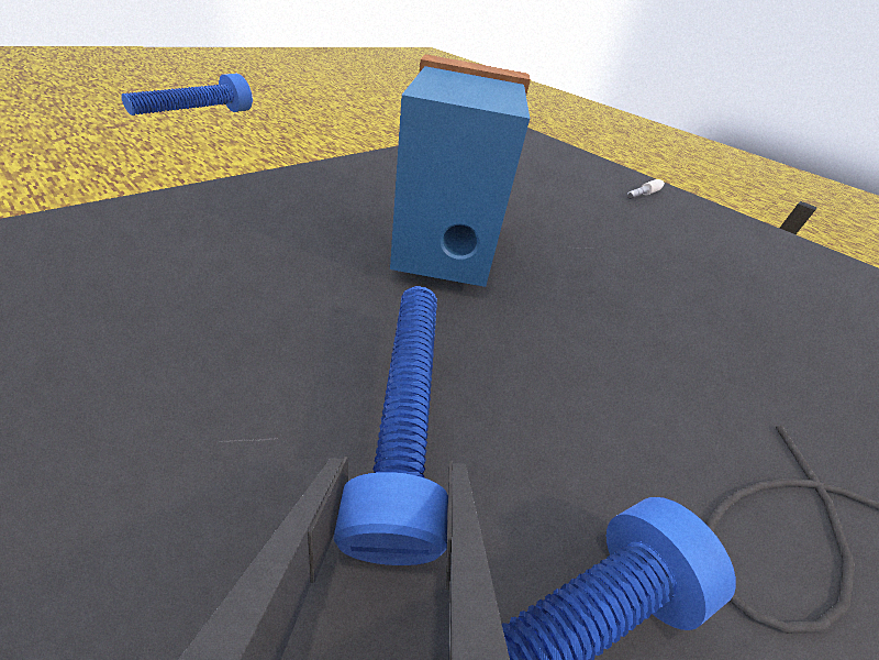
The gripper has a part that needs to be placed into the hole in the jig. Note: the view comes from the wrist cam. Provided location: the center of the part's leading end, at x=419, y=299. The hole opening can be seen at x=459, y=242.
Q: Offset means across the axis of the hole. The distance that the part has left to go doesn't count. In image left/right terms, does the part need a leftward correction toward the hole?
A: No

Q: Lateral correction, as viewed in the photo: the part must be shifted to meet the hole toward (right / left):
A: Right

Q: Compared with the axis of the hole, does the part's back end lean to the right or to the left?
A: right

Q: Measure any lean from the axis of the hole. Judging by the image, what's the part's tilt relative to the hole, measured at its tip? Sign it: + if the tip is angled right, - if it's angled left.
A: -5°

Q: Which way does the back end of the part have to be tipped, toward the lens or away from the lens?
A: Toward the lens

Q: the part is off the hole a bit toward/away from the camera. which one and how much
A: away, 10 mm

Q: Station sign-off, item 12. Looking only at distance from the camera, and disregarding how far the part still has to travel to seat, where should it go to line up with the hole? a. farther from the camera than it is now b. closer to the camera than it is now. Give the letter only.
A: b
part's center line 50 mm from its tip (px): x=408, y=394
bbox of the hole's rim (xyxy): [442, 226, 476, 257]
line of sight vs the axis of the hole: 29 deg
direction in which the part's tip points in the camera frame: [0.04, -0.72, 0.70]
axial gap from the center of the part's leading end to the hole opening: 38 mm
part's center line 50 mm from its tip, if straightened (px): x=397, y=386
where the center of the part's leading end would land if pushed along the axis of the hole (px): x=430, y=253
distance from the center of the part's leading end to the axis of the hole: 16 mm
